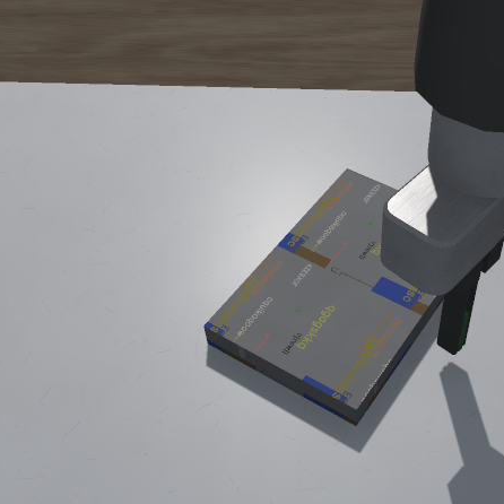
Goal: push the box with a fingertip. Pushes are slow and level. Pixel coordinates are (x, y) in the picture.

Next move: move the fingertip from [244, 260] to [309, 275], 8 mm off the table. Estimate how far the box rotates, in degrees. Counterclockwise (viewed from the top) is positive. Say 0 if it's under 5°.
0
